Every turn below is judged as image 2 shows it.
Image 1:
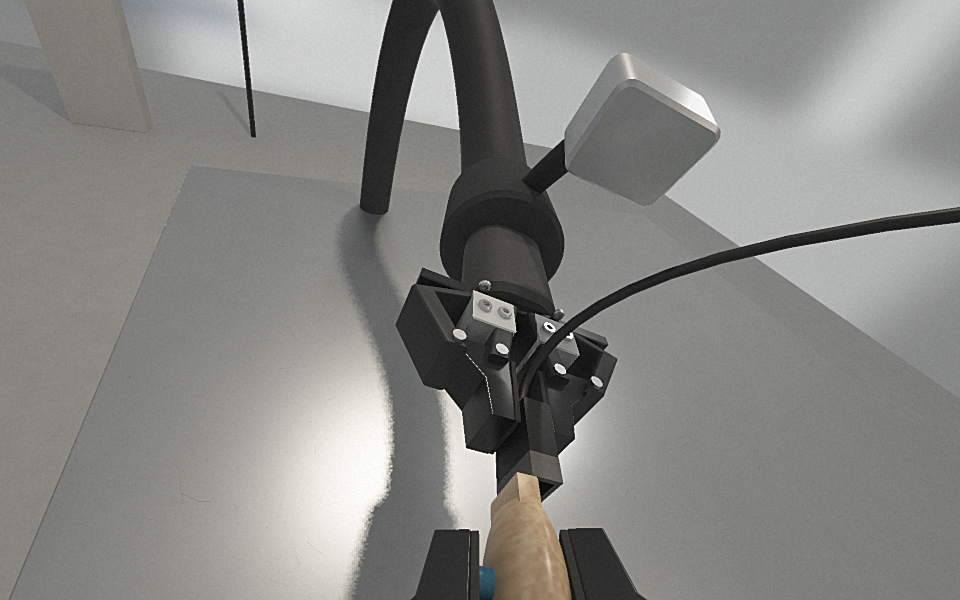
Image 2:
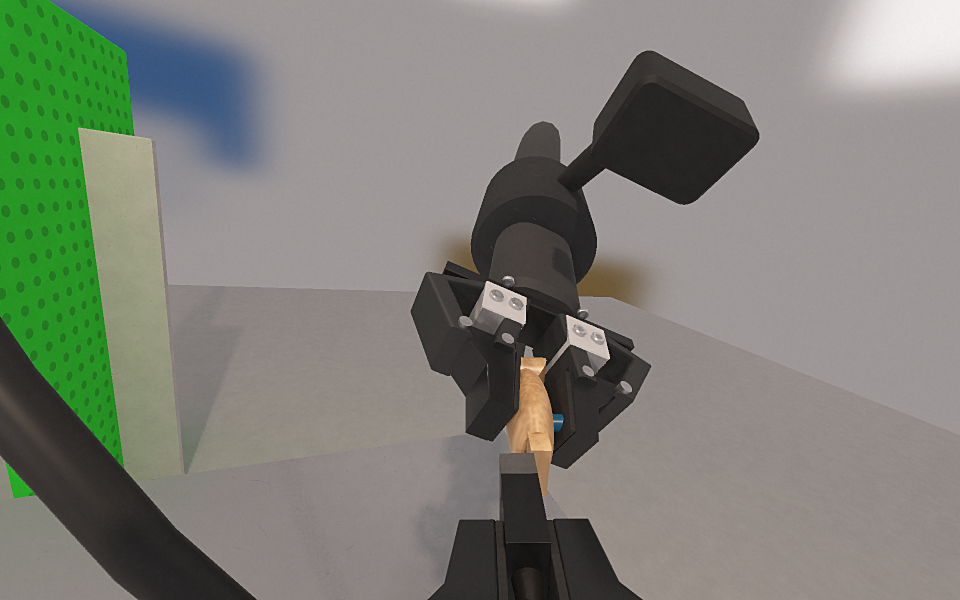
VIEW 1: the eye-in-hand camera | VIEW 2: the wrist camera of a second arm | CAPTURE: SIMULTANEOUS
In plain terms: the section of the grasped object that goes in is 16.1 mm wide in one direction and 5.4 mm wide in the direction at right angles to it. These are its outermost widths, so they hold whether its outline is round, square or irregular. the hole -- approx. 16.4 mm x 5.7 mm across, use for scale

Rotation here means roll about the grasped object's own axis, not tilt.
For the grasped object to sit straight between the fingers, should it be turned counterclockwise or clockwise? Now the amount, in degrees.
Clockwise, 22 degrees
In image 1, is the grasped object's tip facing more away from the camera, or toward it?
Away
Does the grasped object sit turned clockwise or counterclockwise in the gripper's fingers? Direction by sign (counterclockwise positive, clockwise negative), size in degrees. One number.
22
